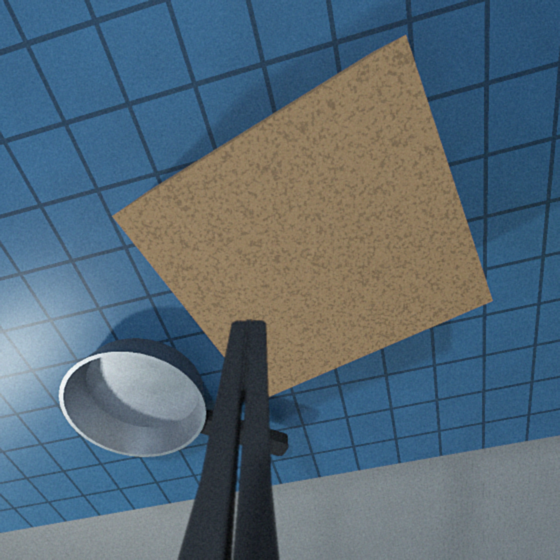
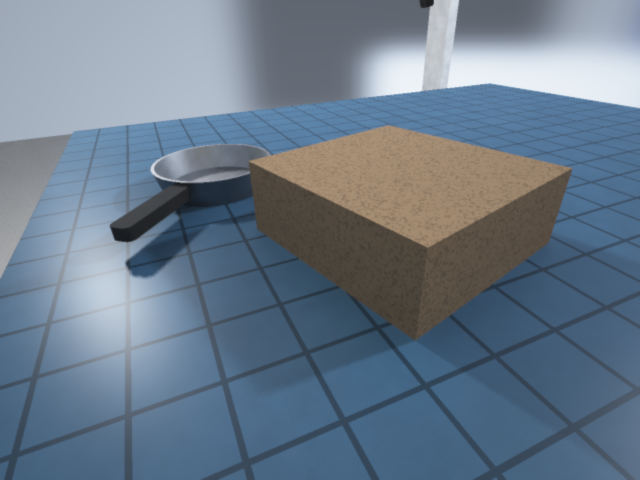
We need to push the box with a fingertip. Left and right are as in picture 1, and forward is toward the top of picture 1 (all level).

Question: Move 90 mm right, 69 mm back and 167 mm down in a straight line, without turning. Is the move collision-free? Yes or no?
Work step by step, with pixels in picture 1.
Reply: Path of the gripper's tip: [249, 325] to [367, 283]
Height above the table: 187 mm to 21 mm
After 141 mm, a finger hits the box at [349, 293].
Answer: No
